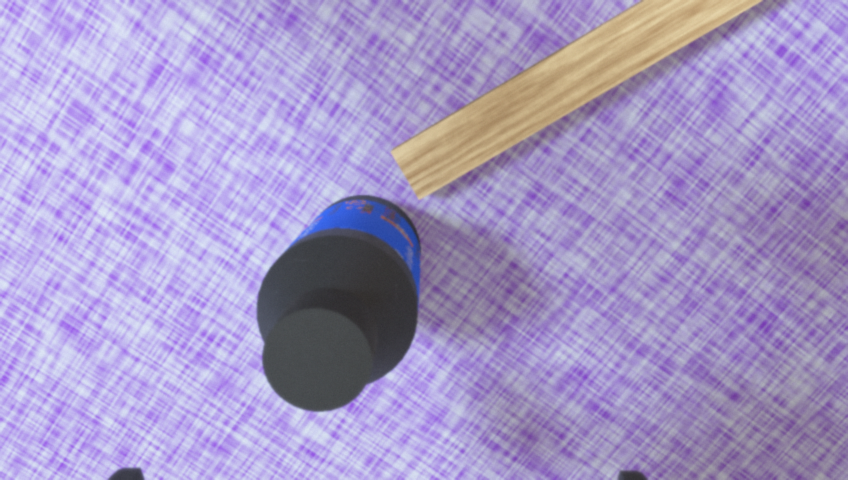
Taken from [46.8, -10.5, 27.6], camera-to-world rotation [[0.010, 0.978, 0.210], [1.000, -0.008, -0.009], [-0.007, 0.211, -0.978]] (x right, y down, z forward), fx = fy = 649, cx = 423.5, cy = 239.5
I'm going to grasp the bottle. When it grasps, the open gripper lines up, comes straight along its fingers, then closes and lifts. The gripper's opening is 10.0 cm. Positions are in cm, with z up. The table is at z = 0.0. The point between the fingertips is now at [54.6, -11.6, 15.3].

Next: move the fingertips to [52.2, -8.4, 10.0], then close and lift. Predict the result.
A finger hits the bottle on the way in.

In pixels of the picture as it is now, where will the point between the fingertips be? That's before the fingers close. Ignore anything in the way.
[507, 292]

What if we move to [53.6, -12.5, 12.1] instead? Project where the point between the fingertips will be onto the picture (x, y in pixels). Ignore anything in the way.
[353, 369]

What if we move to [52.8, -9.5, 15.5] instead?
[484, 400]

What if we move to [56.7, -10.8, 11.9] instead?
[420, 472]

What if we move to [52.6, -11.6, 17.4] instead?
[368, 444]
